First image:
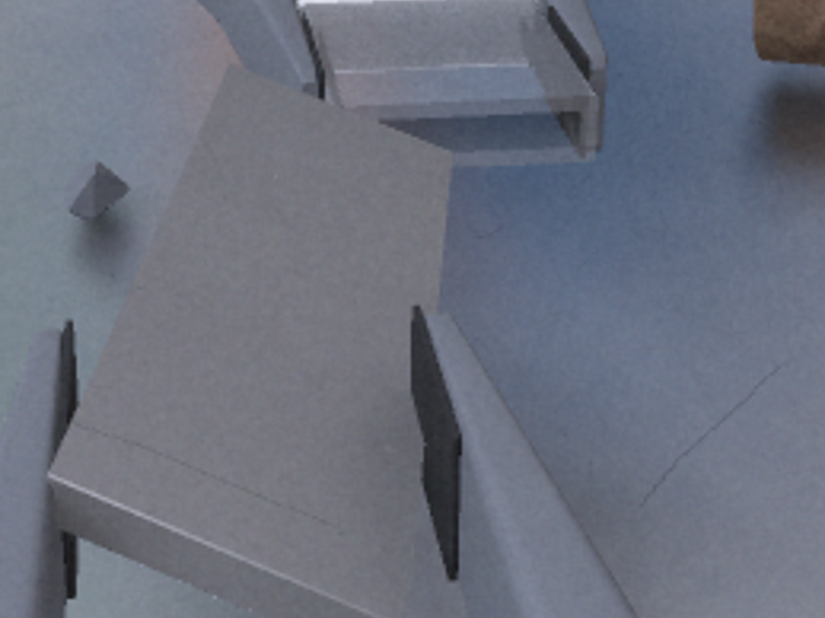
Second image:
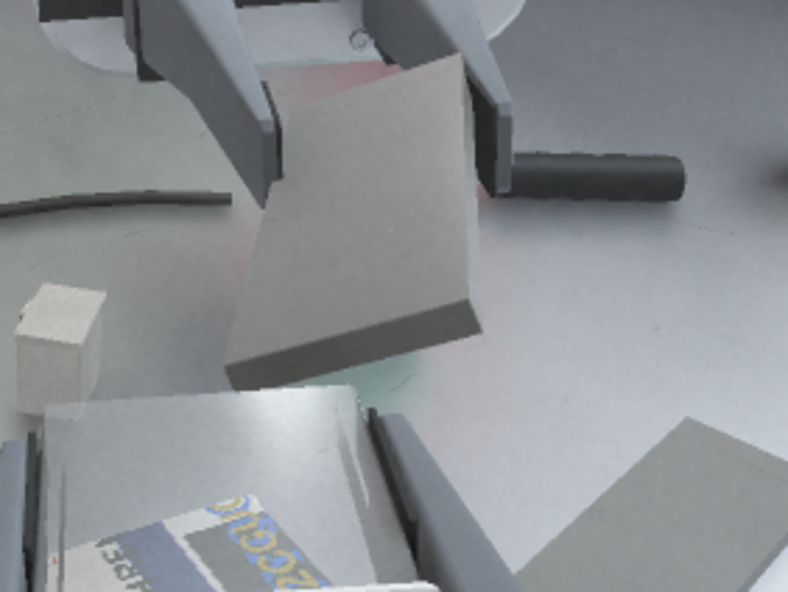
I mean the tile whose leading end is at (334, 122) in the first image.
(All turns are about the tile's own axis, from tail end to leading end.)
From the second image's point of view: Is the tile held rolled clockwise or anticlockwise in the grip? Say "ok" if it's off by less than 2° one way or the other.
anticlockwise

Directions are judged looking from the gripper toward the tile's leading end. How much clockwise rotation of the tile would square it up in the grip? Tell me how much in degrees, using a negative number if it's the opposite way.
-21

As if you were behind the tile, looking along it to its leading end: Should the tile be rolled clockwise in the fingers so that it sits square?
no

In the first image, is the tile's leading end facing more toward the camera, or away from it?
away
